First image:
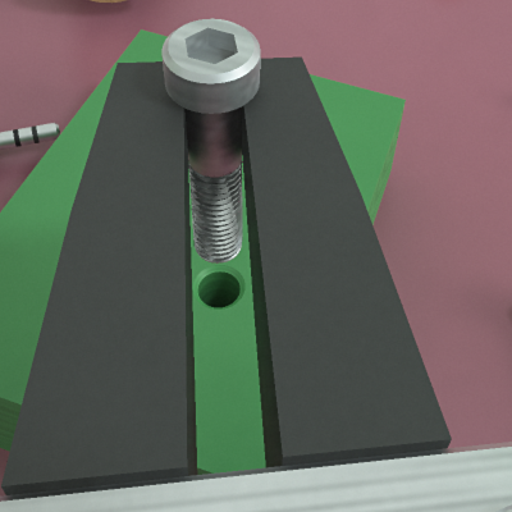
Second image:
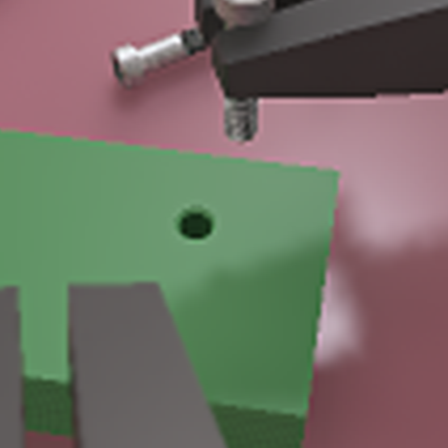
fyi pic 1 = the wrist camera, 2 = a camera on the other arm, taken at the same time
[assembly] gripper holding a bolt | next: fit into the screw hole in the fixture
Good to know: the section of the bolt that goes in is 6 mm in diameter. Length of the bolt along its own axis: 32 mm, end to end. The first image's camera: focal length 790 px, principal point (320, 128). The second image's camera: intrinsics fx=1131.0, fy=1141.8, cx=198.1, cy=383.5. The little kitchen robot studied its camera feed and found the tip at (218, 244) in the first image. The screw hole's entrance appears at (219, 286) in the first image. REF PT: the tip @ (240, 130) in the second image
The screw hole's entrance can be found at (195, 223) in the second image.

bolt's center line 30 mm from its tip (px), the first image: (211, 61)
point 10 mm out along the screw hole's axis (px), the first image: (217, 248)
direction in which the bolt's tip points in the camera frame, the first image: [-0.07, 0.69, 0.72]
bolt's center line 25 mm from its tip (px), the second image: (243, 16)
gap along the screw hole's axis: 22.8 mm
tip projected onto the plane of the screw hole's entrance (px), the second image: (238, 213)
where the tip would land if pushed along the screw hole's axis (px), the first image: (221, 337)
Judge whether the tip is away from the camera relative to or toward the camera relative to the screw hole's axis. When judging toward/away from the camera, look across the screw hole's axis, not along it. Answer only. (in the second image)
away
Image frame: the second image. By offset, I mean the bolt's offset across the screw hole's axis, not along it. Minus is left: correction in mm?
-8.2 mm
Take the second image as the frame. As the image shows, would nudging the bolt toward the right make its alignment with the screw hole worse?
Yes
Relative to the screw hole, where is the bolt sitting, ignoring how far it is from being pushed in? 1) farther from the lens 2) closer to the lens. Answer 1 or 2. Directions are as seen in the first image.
2
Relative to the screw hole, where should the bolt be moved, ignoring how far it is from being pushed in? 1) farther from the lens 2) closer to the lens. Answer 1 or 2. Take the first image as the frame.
1
